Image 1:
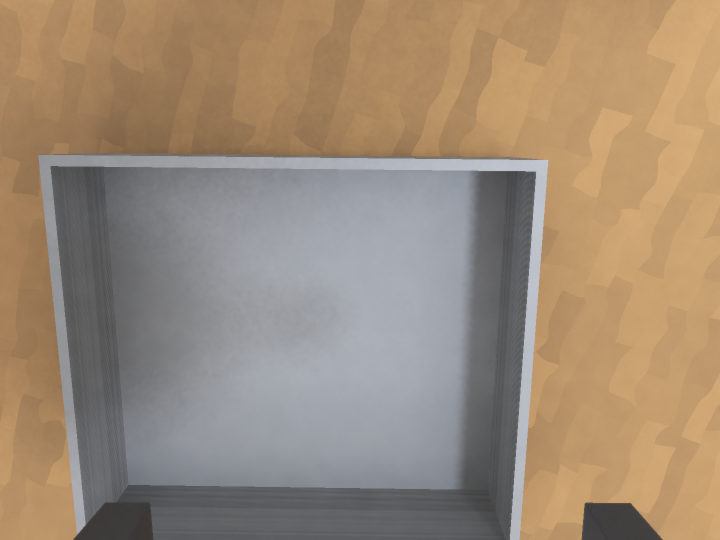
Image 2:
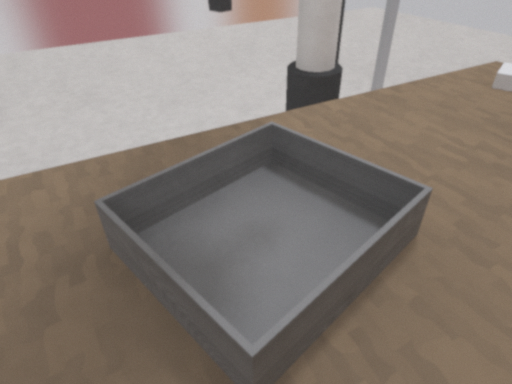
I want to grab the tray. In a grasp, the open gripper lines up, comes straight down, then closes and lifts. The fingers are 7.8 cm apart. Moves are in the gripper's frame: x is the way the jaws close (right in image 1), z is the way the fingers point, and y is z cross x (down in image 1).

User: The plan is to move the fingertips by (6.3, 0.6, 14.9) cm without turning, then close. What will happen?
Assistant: It's held firmly, and lifts cleanly.

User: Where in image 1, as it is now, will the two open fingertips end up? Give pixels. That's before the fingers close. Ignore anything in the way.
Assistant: (421, 318) and (603, 317)
